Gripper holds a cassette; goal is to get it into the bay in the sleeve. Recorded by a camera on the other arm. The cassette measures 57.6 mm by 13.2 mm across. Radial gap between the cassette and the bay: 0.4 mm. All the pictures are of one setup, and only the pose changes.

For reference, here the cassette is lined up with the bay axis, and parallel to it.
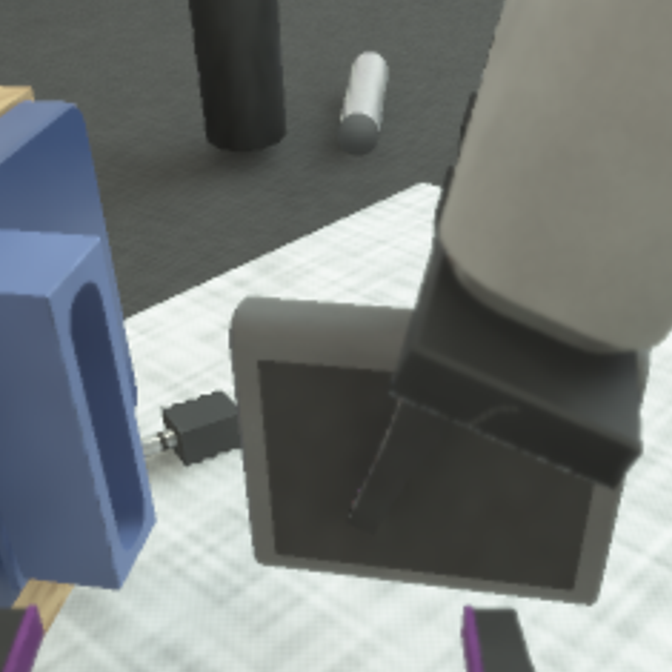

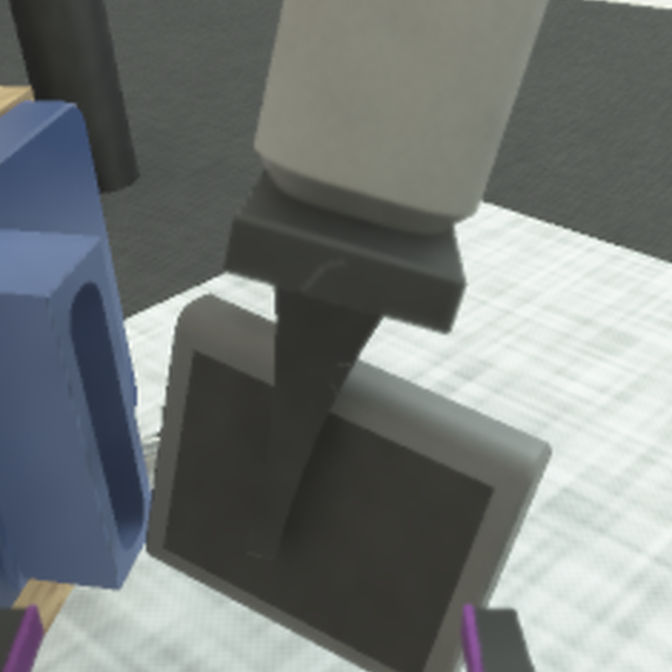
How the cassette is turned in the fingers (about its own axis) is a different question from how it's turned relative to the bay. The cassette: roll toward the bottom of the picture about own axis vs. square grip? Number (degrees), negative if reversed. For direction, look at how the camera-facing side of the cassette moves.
4
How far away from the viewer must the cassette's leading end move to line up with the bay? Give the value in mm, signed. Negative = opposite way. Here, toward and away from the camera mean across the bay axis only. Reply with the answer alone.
-3
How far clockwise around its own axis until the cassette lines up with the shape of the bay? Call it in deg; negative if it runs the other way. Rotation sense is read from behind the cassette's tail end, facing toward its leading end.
-10
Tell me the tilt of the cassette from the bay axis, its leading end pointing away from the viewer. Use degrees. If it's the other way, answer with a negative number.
8
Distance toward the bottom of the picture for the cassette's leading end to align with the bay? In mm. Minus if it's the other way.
0
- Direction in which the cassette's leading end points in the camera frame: [-0.87, -0.43, 0.25]

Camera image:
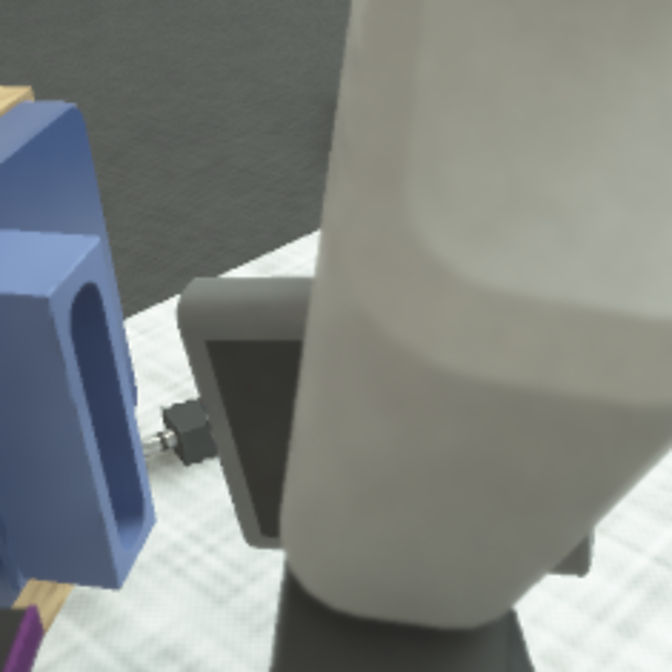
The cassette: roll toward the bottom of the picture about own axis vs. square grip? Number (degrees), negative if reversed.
-25
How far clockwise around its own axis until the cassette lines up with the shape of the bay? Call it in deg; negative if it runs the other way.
1
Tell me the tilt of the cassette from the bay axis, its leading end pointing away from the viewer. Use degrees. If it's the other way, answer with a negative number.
9
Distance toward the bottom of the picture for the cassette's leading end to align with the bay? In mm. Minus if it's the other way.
3
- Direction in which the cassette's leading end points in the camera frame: [-0.94, -0.08, 0.32]

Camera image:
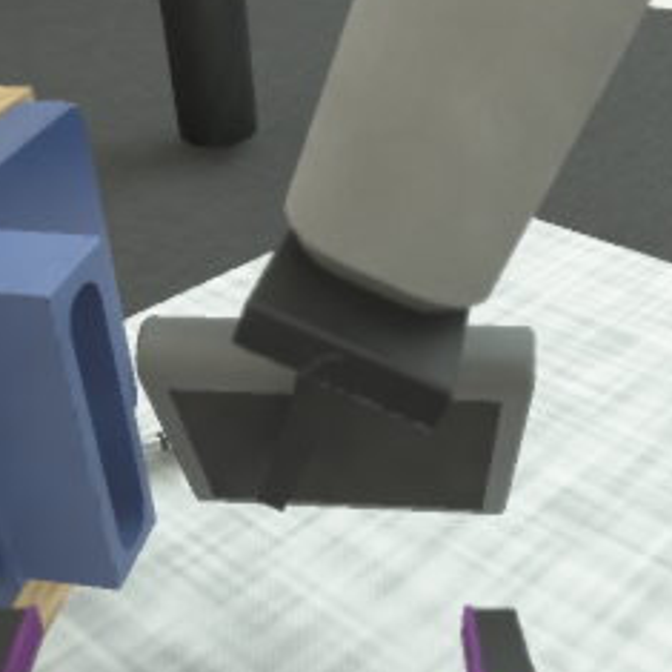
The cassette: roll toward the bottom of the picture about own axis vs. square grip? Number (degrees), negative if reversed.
25
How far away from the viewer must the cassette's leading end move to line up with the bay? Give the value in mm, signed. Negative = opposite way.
-8
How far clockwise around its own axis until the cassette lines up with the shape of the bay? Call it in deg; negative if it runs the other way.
25
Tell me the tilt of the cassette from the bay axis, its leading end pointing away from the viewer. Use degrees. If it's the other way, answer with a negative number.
-5
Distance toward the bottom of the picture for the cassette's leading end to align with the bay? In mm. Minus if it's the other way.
3
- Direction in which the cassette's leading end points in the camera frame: [-1.00, -0.05, 0.08]

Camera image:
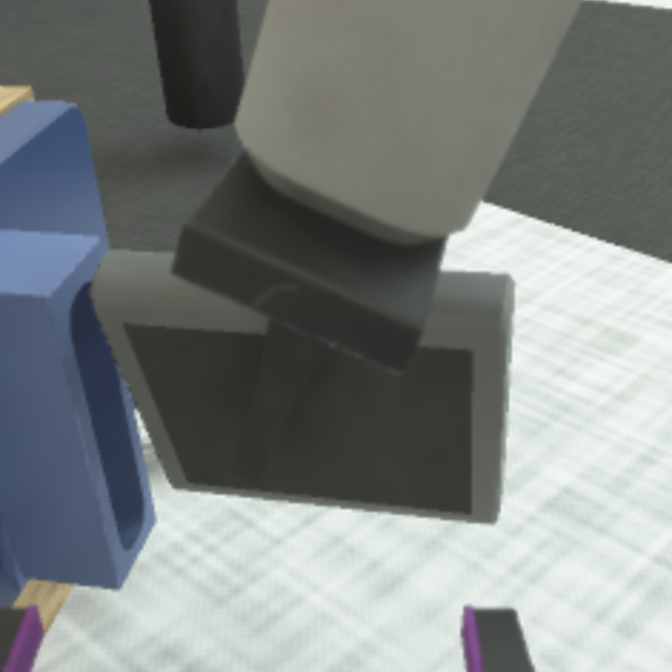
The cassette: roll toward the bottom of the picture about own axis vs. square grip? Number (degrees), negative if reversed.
15
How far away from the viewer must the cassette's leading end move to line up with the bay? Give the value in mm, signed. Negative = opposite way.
2
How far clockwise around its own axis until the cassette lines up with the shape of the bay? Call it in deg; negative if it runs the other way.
15
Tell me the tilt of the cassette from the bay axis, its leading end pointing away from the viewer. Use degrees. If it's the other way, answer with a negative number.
2
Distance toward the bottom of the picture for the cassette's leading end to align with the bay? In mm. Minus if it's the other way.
9
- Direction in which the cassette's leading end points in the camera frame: [-0.97, -0.11, 0.20]

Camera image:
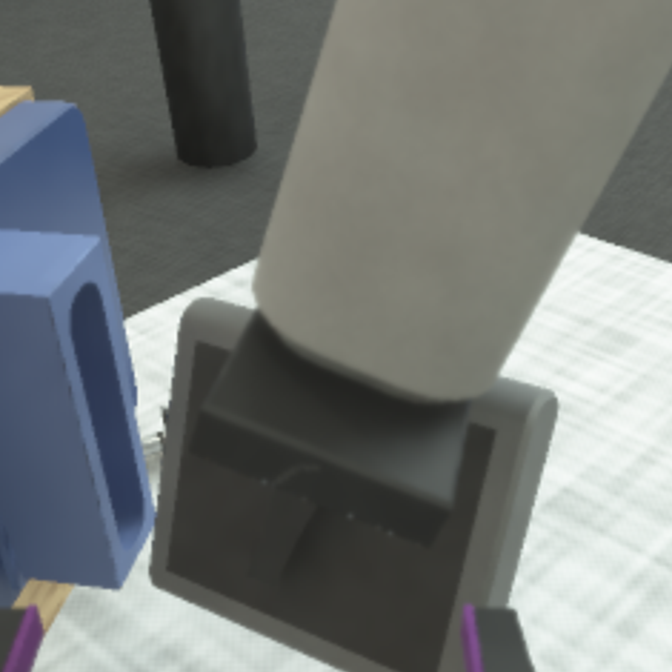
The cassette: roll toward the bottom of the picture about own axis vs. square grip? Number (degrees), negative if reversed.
-25
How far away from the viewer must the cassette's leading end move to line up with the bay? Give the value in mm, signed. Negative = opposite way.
-1
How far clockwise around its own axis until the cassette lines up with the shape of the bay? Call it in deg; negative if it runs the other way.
-25
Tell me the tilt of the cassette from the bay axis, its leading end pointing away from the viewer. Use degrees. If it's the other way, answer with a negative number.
18
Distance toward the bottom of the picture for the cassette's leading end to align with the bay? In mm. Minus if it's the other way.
-3
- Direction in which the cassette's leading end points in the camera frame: [-0.85, -0.32, 0.43]
